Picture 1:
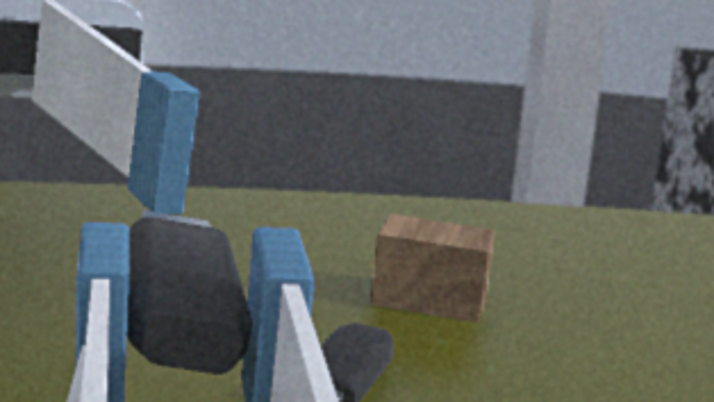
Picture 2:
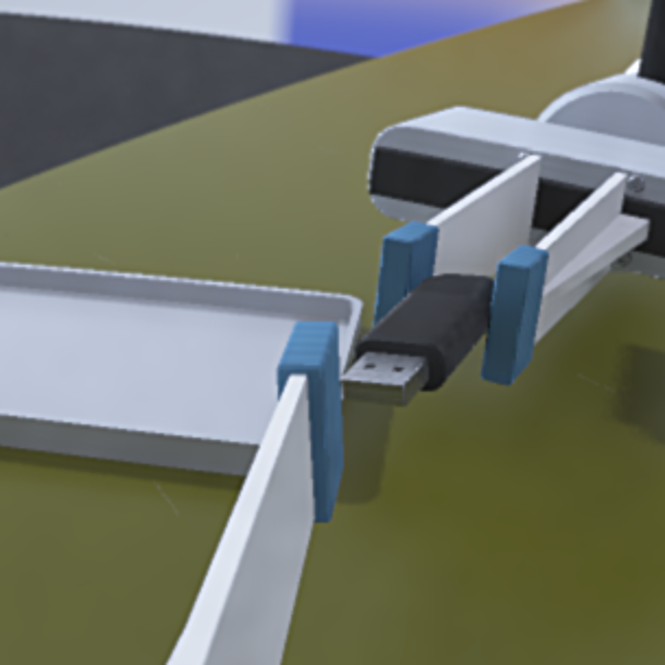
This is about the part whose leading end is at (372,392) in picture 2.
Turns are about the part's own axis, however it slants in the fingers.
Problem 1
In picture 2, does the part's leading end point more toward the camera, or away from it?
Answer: toward

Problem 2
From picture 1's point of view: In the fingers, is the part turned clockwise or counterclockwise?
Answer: clockwise

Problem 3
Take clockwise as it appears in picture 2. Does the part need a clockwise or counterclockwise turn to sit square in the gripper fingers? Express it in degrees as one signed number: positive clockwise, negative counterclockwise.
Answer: +9

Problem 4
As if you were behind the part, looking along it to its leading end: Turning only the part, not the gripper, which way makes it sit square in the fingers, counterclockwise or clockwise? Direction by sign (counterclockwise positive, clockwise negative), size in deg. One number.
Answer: +9

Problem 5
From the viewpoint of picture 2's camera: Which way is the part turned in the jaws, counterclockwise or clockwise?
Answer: counterclockwise
